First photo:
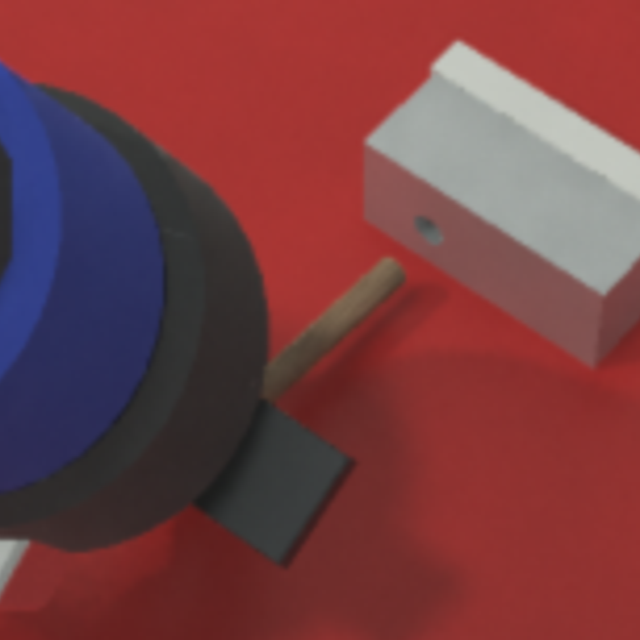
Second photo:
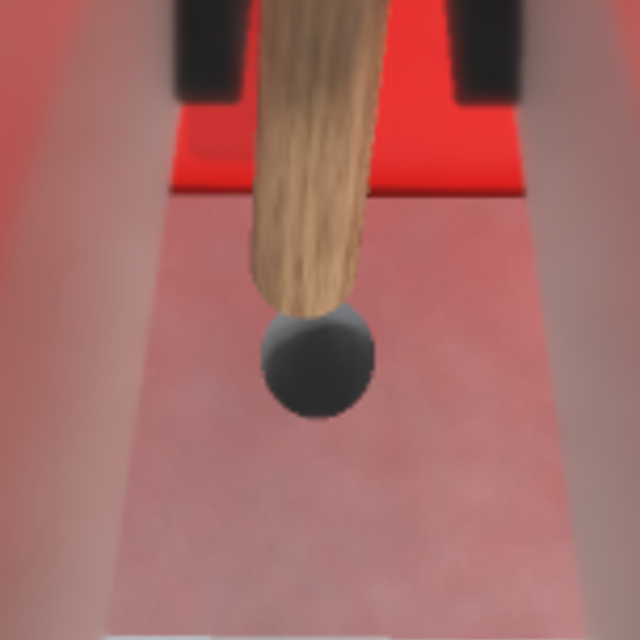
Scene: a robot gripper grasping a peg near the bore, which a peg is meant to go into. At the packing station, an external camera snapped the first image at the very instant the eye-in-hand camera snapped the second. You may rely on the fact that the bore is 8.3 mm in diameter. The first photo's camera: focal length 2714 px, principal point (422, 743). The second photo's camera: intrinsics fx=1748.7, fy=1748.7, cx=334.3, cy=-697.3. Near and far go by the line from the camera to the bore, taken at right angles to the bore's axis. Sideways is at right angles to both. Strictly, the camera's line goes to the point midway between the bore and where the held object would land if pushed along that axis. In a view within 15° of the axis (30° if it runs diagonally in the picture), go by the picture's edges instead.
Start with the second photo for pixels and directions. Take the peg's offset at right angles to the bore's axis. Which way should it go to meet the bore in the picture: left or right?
Right
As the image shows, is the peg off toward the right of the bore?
No
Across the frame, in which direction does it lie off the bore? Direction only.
left
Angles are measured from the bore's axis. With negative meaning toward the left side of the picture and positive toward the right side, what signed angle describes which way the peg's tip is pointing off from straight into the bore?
-3°
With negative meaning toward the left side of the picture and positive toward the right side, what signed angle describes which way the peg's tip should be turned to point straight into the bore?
+3°
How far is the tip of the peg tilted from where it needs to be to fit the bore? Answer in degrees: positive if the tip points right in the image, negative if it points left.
-3°
